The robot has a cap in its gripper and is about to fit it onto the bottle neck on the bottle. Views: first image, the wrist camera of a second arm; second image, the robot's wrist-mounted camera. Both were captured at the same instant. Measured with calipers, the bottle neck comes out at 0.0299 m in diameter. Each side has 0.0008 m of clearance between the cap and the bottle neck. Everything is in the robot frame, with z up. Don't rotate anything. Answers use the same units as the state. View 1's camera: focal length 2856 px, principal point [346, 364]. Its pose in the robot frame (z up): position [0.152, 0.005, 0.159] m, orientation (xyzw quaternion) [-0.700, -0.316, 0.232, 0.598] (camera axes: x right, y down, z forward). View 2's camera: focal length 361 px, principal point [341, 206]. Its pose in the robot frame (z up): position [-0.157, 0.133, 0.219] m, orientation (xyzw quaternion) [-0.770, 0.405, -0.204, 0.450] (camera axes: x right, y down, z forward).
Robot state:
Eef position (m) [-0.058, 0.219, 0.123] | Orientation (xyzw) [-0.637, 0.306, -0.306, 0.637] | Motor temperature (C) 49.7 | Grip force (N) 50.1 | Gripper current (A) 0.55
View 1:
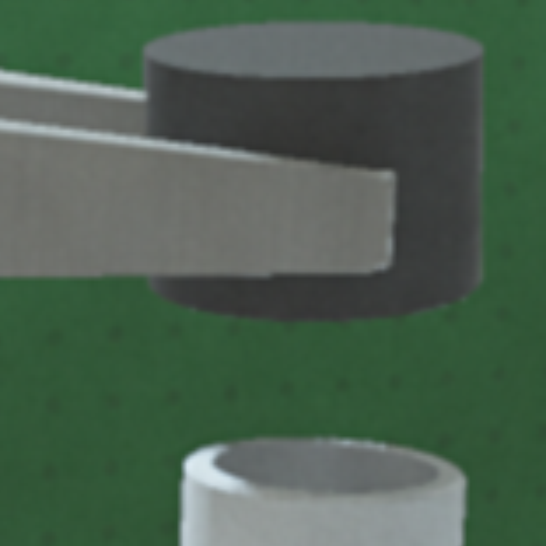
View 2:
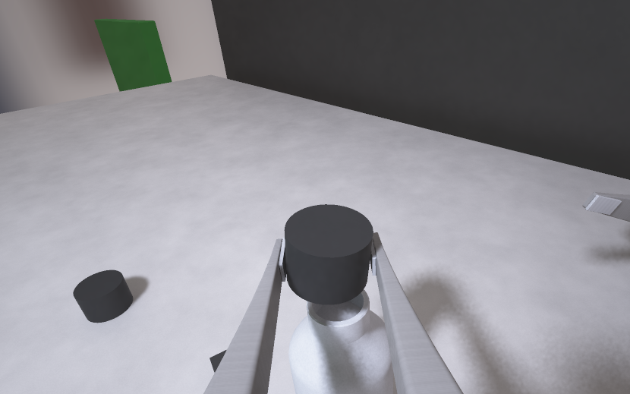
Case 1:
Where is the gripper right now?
[-0.058, 0.219, 0.123]
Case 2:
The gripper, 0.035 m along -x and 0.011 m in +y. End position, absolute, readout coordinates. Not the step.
[-0.093, 0.230, 0.123]
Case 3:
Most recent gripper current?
0.55 A
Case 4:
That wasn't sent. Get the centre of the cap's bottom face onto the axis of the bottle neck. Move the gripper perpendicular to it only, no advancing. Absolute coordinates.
[-0.054, 0.218, 0.123]
